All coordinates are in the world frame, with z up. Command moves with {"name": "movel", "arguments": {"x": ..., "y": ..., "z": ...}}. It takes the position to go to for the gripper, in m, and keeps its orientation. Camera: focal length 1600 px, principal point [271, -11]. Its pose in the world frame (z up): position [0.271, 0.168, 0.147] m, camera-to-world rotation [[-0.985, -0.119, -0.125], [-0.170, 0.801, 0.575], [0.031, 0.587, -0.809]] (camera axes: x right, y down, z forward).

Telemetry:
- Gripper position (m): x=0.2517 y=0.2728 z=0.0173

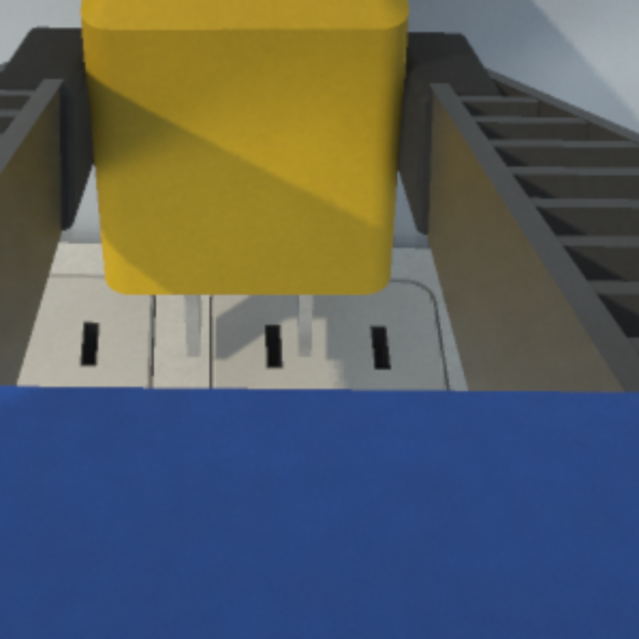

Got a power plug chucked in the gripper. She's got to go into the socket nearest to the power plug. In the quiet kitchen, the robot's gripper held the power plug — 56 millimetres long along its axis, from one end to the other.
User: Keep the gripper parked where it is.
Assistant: {"name": "movel", "arguments": {"x": 0.2517, "y": 0.2728, "z": 0.0173}}
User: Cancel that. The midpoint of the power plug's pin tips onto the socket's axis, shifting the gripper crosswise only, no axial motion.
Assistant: {"name": "movel", "arguments": {"x": 0.2424, "y": 0.2717, "z": 0.0155}}
